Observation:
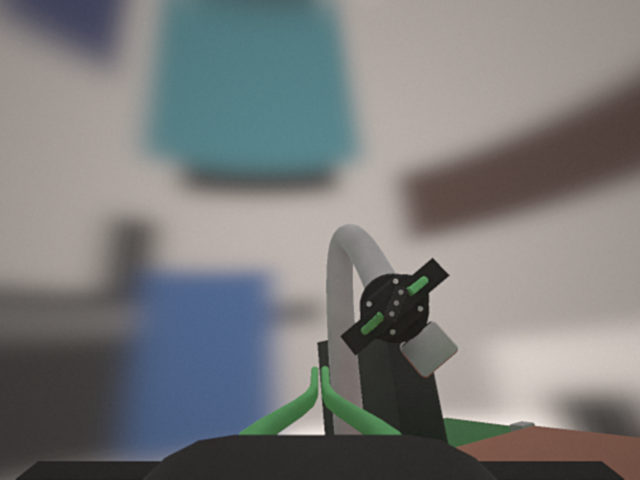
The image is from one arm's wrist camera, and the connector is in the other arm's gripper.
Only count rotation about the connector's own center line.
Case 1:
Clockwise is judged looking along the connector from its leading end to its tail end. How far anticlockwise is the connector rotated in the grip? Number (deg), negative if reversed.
26.1

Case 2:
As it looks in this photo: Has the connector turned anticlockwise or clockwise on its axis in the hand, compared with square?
Anticlockwise

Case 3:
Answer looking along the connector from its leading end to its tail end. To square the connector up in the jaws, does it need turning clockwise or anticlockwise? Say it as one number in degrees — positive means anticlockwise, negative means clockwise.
-26.1

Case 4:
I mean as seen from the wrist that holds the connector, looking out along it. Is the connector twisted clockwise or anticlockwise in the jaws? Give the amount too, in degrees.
Clockwise, 26.1°
